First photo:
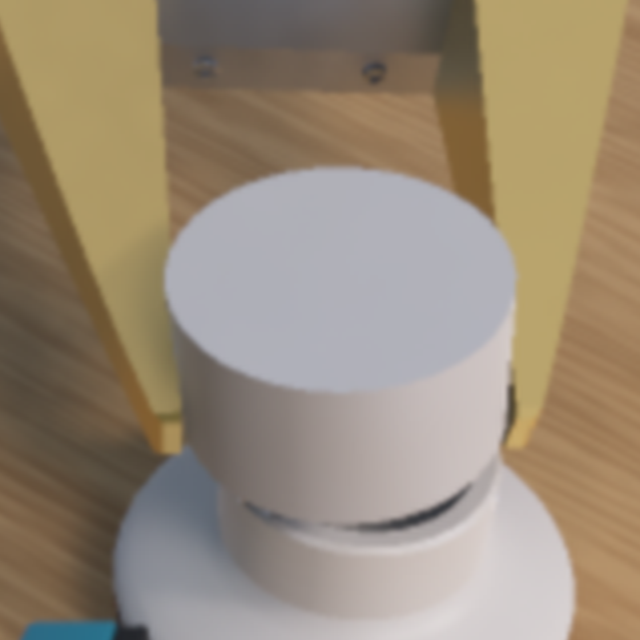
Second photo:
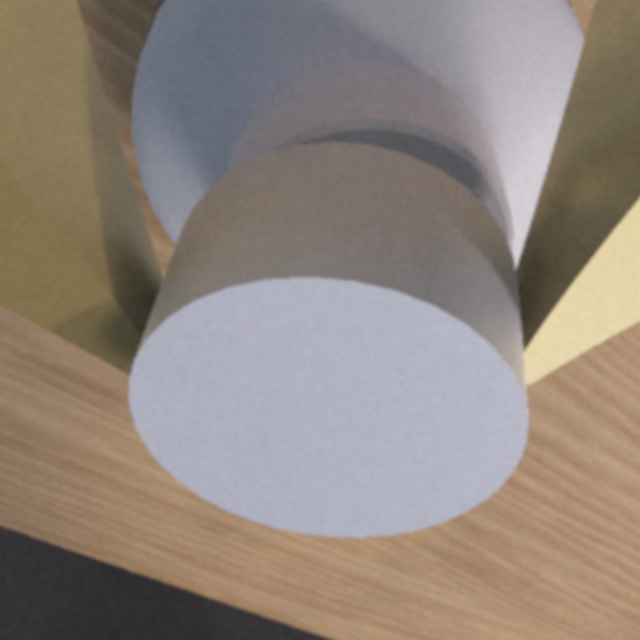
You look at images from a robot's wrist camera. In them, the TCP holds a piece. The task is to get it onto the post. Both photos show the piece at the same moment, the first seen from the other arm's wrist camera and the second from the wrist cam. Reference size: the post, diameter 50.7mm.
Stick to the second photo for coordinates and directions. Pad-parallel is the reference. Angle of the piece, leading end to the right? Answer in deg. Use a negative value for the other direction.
6
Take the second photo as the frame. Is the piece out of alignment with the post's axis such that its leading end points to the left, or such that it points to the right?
Right
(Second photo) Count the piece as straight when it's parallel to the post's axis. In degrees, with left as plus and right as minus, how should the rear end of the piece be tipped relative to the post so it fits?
-6°
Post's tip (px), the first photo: (362,447)
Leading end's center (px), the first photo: (345,407)
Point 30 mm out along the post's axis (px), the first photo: (378,312)
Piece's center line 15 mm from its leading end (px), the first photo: (343,339)
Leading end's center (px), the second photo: (343,301)
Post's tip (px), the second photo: (365,263)
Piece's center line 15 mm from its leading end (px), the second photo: (334,366)
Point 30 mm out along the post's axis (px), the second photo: (370,393)
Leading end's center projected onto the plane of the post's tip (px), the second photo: (342,264)
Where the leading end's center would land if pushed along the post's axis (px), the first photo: (341,448)
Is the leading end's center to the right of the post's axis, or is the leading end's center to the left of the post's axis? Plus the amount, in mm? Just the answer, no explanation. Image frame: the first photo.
Left, 3.8 mm
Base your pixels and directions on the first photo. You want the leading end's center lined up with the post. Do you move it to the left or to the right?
Right
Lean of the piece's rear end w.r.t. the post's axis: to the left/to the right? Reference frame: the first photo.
Left
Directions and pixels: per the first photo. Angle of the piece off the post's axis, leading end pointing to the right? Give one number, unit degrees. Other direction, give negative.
5
